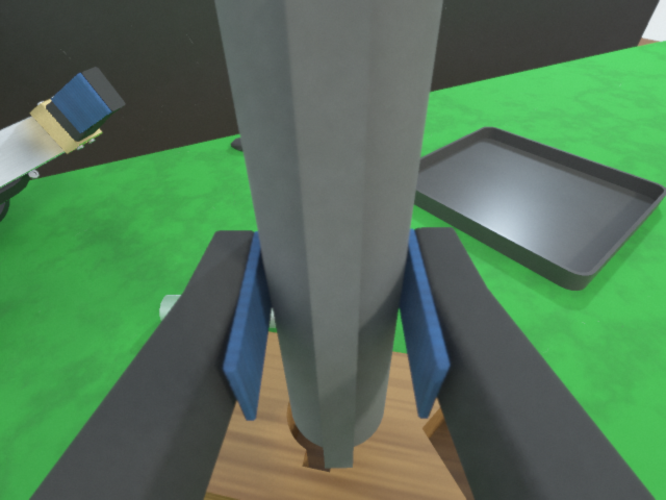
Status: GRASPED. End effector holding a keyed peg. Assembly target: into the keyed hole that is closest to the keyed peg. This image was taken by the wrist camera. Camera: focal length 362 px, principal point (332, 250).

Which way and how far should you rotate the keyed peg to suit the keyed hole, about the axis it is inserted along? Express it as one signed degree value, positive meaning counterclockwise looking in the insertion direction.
-11.5°
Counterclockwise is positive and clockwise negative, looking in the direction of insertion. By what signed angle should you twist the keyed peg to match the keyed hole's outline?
-11.5°
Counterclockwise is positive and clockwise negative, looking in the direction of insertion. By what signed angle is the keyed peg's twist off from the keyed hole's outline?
+11.5°
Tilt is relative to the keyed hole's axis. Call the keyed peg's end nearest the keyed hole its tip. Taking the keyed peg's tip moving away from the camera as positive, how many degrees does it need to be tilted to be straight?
2.6°
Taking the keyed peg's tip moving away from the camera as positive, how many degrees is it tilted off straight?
-2.6°
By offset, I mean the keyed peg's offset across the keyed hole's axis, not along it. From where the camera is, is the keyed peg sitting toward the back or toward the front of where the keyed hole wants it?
front
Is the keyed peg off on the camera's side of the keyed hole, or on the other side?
the camera's side
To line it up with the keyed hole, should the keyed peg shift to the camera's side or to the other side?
the other side
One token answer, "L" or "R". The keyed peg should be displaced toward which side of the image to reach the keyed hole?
L
